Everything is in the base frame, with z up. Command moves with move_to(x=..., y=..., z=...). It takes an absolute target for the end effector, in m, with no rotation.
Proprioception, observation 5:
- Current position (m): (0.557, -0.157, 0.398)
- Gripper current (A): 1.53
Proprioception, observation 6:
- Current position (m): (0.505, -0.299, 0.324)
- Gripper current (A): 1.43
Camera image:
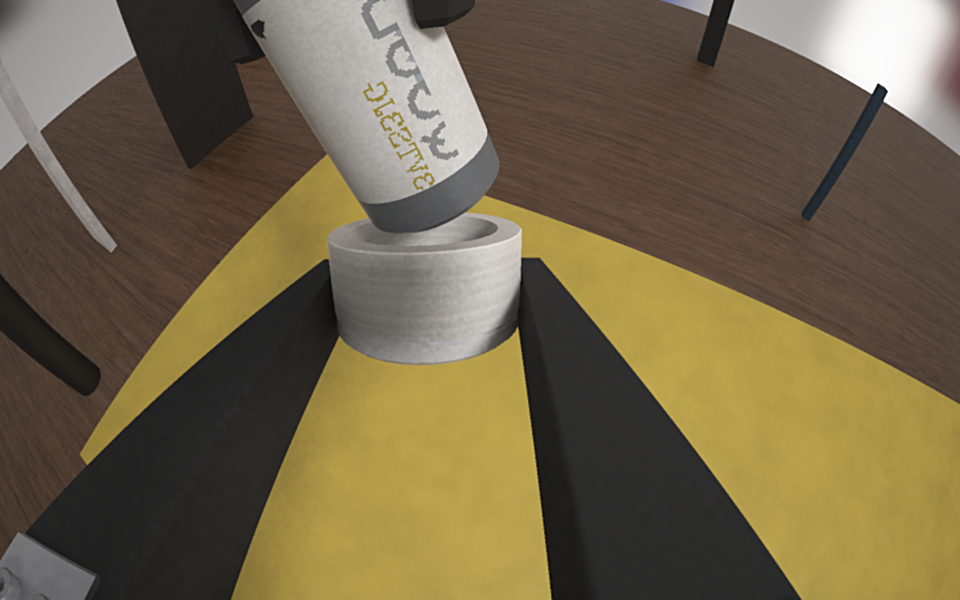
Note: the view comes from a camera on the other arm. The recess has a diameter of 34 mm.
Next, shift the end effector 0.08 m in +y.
move_to(x=0.505, y=-0.219, z=0.324)
